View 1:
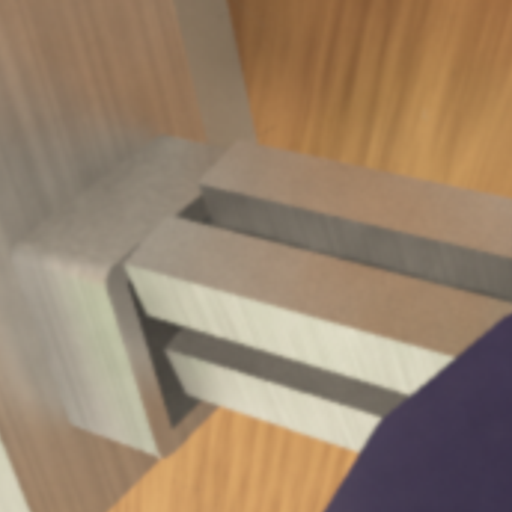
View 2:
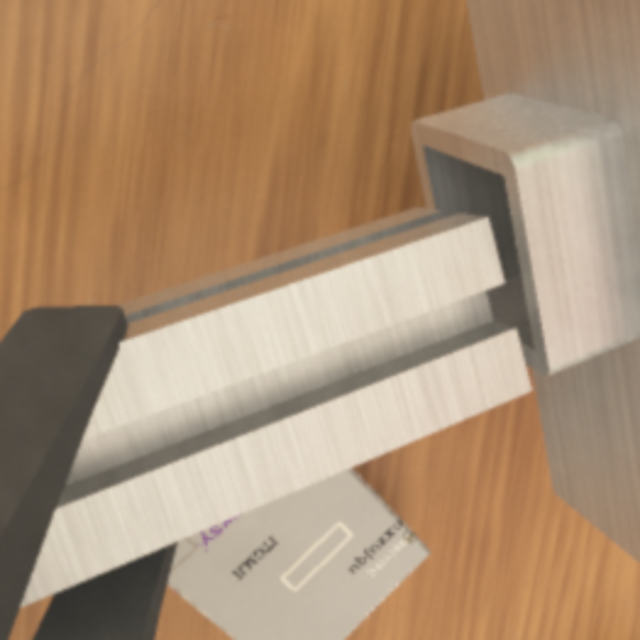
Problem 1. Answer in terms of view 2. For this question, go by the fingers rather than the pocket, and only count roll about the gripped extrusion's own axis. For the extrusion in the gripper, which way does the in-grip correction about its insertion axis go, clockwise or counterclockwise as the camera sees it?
clockwise
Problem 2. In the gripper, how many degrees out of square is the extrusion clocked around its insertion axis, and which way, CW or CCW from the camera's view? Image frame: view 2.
25° CCW
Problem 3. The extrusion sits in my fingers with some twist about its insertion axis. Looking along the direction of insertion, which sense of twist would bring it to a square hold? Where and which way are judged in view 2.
Clockwise
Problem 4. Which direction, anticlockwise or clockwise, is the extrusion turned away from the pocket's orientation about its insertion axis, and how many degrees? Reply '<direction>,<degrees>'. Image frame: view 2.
anticlockwise,9
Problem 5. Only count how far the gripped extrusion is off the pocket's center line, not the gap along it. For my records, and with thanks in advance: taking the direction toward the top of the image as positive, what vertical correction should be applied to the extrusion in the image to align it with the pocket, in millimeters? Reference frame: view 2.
+5 mm
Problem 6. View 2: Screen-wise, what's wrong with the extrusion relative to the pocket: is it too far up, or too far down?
It's too far down on the screen.
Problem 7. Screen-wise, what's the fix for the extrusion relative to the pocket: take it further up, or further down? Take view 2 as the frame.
Take it further up on the screen.
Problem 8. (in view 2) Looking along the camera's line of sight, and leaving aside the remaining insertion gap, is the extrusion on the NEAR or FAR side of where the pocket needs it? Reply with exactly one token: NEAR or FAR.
FAR
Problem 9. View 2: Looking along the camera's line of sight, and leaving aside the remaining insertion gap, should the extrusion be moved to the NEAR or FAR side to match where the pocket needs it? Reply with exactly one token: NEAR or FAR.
NEAR
